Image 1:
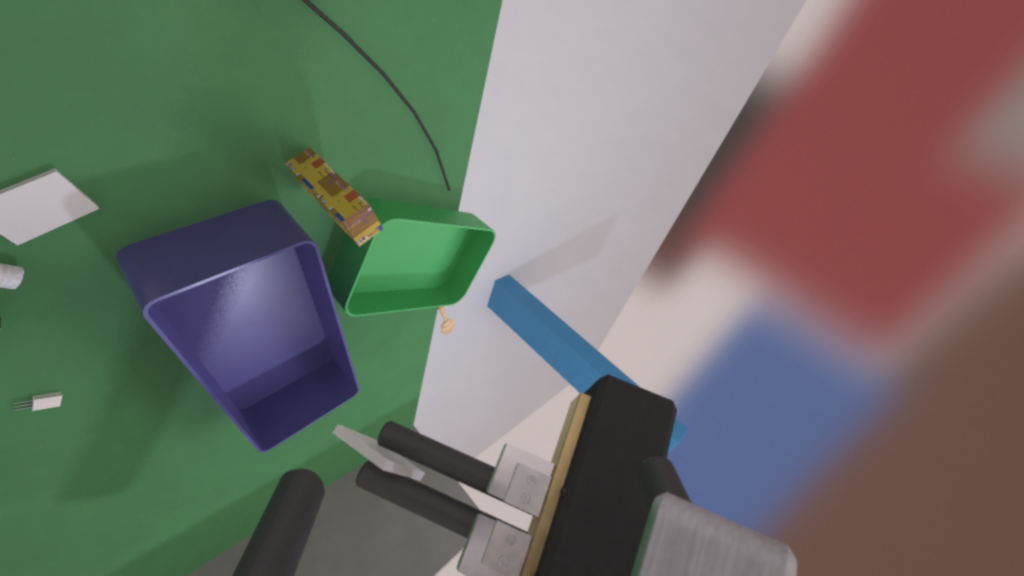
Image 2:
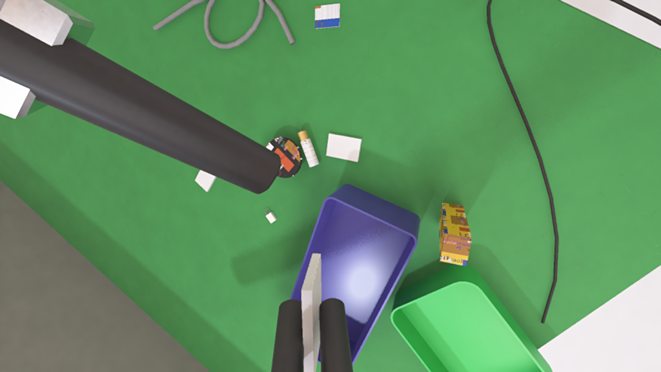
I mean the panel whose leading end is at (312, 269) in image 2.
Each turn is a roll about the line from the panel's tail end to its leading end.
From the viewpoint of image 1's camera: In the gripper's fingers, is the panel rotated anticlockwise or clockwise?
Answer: clockwise
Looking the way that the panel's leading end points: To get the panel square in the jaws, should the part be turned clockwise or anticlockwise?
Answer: clockwise
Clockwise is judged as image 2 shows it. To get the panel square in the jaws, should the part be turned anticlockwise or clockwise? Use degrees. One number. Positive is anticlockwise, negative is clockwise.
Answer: 9
